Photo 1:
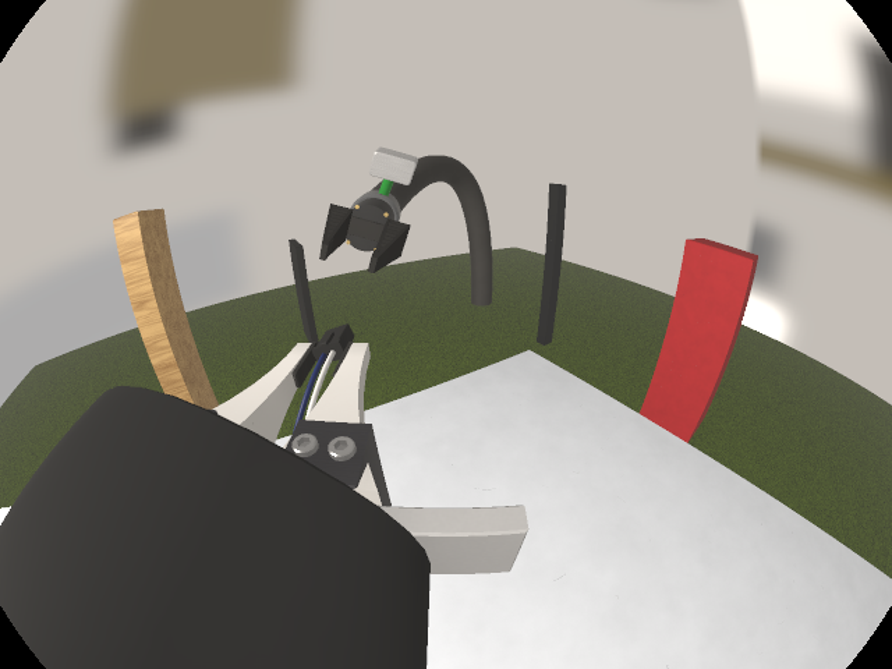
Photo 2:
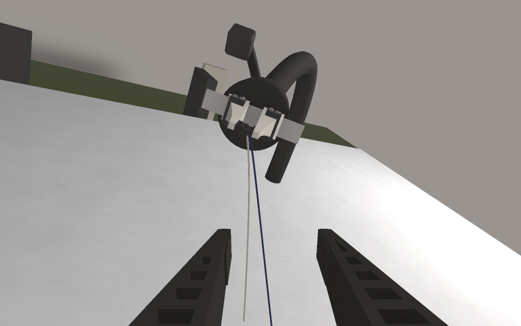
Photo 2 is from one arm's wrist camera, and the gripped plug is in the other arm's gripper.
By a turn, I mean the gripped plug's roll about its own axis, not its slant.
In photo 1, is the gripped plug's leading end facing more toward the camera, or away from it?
Away

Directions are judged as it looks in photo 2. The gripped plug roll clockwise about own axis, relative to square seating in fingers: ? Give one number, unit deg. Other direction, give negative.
18

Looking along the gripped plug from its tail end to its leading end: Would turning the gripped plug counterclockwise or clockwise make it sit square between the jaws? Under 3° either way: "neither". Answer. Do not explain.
Clockwise

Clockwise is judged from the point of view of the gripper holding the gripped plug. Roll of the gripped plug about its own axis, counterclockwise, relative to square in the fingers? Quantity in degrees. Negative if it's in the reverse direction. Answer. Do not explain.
18

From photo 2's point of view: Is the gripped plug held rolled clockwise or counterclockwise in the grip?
Clockwise

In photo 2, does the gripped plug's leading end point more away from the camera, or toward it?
Toward
